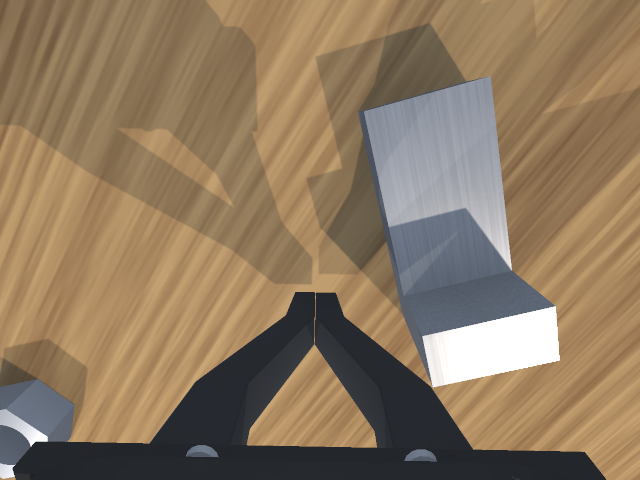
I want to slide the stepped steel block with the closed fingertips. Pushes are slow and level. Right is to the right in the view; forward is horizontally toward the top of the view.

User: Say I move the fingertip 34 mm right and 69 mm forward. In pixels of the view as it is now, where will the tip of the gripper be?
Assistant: (428, 99)

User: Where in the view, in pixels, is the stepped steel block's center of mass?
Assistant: (446, 239)

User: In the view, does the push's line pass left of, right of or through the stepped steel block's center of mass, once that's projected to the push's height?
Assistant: Left of it

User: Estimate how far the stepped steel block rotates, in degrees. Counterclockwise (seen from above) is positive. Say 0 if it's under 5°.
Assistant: -29

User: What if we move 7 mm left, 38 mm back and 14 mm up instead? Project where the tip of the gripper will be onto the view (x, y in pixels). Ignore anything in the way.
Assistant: (296, 421)
